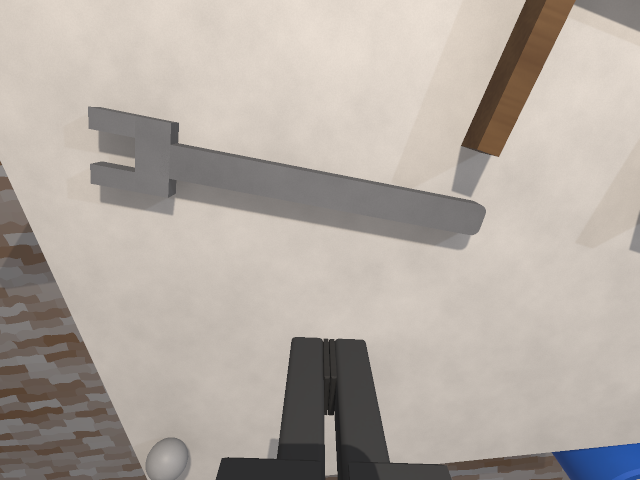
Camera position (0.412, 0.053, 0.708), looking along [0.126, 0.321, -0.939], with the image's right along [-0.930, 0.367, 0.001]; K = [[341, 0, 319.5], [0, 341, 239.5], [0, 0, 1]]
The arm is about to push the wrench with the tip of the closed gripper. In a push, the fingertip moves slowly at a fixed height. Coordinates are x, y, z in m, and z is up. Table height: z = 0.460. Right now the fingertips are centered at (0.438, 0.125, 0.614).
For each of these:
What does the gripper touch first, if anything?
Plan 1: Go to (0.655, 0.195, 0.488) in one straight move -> Nothing
